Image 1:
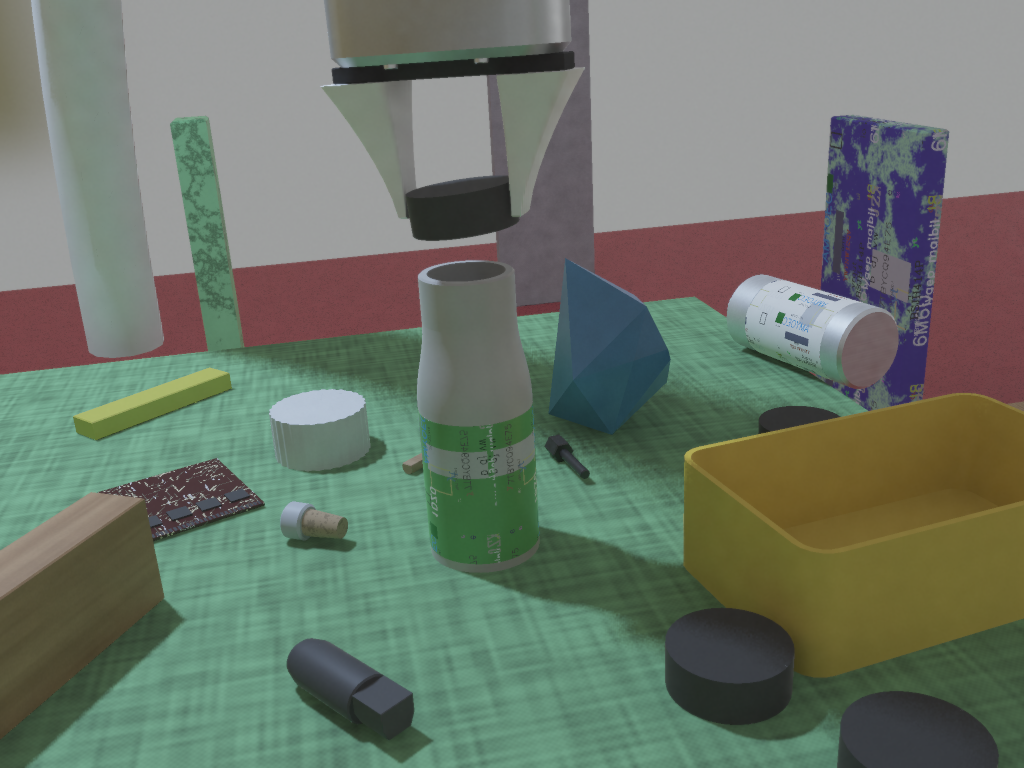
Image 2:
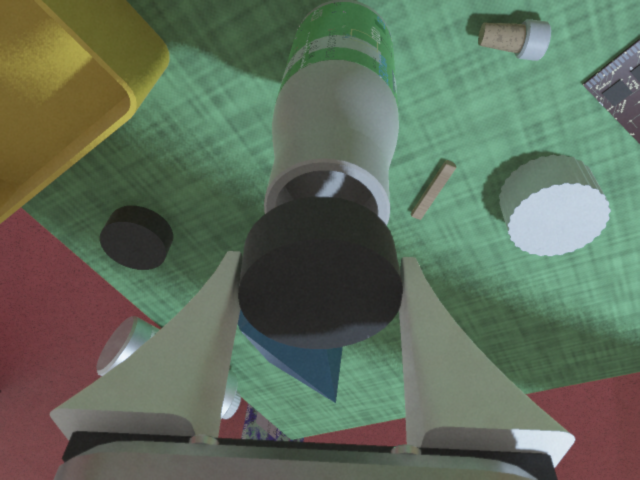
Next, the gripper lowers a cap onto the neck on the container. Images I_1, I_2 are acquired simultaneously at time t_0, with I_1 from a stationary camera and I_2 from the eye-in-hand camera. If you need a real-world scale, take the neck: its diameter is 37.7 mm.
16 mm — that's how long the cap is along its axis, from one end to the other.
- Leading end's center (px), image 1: (466, 228)
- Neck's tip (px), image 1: (466, 271)
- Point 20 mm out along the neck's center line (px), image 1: (462, 220)
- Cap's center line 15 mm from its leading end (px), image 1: (460, 189)
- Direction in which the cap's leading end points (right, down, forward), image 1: [0.15, 0.93, 0.33]
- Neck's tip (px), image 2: (326, 213)
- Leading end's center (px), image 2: (319, 255)
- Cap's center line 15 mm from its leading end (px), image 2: (320, 296)
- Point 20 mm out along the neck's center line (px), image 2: (321, 260)
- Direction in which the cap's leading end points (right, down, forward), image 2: [-0.02, -0.67, 0.74]
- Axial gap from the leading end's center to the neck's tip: 0.0168 m
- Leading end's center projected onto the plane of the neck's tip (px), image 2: (323, 217)
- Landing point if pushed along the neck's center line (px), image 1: (469, 270)

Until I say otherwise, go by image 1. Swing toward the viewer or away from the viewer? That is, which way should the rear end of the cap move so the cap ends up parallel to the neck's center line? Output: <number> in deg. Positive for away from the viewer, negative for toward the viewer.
-1

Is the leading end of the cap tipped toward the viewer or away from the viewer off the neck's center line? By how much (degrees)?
Toward, 1°

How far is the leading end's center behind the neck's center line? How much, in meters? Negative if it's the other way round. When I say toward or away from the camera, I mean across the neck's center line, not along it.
0.0011
